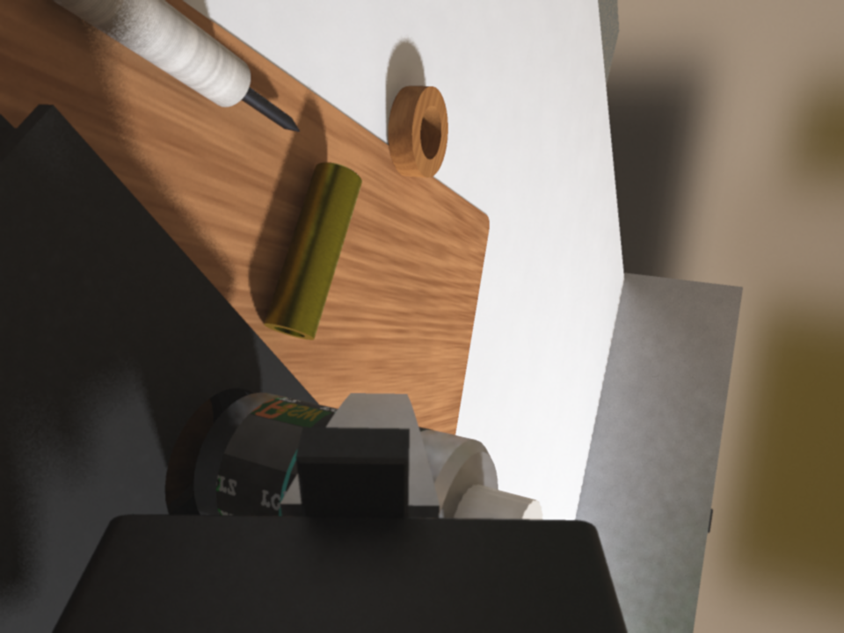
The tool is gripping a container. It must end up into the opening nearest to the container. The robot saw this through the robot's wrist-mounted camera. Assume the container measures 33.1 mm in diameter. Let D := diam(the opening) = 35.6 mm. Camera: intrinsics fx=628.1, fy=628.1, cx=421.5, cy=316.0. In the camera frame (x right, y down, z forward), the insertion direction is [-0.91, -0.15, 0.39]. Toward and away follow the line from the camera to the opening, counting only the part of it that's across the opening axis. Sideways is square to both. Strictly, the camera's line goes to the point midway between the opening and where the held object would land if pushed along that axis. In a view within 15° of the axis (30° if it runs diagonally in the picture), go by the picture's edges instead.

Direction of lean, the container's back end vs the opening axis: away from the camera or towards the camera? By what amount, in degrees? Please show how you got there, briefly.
Leading end at (244, 460)
10 mm back along its center line: (276, 470)
If it were straight, that would be at (278, 470)
The difference has a component of 2.6 px towards the camera
At about 2.36 px/mm, that's 2.6 / 2.36 = 1.1 mm
Its back end leans asin(1.1 / 10) = 6° that way, so its leading end points away from the camera
Answer: 6° towards

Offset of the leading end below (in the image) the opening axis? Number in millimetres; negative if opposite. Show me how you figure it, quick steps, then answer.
Leading end at (244, 460), opening at (222, 461)
Gap along the axis ≈ 5.7 mm
Pushed straight in, it lands at (225, 454)
Its miss has a component of 6.9 px up in the image
Scale that way ≈ 4.37 px/mm
Offset = 6.9 / 4.37 = 1.6 mm
Answer: -1.6

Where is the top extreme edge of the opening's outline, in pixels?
(249, 391)

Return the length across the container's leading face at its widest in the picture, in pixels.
128

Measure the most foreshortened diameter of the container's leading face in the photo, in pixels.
83

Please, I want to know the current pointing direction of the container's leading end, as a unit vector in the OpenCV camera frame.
[-0.87, -0.11, 0.49]

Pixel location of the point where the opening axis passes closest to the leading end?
(241, 467)
